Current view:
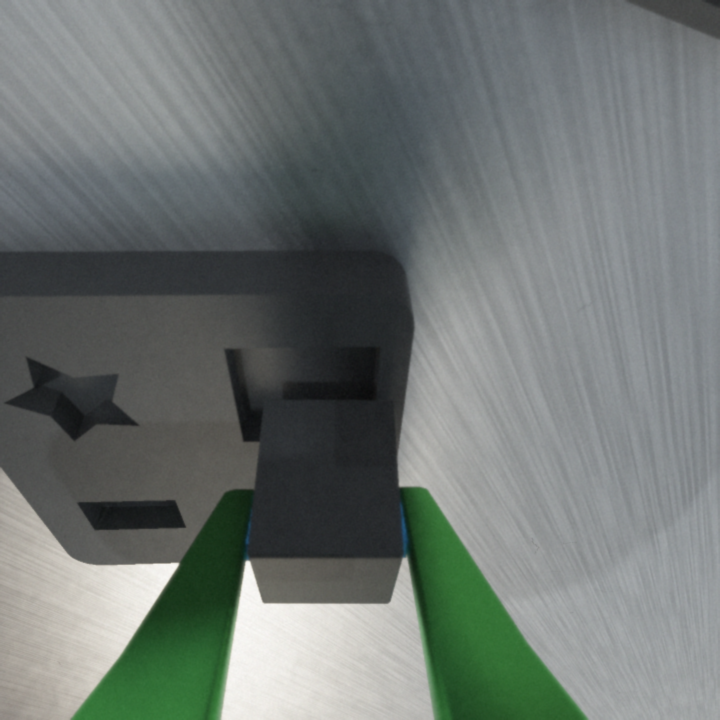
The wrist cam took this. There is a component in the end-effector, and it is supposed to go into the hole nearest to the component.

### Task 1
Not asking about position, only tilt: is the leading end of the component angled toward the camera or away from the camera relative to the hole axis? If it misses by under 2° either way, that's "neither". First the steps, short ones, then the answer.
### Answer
Leading end at [329, 432]
30 mm back along its center line: [326, 577]
If it were straight, that would be at [330, 572]
The difference has a component of 6.1 px away from the camera
At about 2.44 px/mm, that's 6.1 / 2.44 = 2.5 mm
Its rear end leans asin(2.5 / 30) = 5° that way, so its leading end points toward the camera
=> toward

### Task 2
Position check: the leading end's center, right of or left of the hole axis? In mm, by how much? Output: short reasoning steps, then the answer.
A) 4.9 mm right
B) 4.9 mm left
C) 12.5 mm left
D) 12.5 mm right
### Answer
Leading end at [329, 432], hole at [305, 398]
Gap along the axis ≈ 2.6 mm
Pushed straight in, it lands at [329, 423]
Its miss has a component of 23.4 px right
Scale that way ≈ 4.82 px/mm
Offset = 23.4 / 4.82 = 4.9 mm
=> A

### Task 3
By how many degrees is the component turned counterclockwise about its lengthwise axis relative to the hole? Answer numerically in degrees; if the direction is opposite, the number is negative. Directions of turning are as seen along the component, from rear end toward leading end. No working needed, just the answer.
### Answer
-1

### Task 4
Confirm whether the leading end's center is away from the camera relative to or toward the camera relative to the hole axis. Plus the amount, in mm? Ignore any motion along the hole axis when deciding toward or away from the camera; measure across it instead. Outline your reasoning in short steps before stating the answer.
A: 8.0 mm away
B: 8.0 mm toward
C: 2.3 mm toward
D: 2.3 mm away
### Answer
Leading end at [329, 432], hole at [305, 398]
Gap along the axis ≈ 2.6 mm
Pushed straight in, it lands at [329, 423]
Its miss has a component of 24.6 px away from the camera
Scale that way ≈ 3.06 px/mm
Offset = 24.6 / 3.06 = 8.0 mm
=> A

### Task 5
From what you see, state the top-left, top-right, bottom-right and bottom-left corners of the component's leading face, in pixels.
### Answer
[267, 399], [390, 400], [381, 461], [276, 460]

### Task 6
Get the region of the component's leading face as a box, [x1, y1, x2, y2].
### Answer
[267, 399, 390, 461]

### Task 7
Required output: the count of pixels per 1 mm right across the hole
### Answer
5.0

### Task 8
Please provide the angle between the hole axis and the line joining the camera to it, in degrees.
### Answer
49
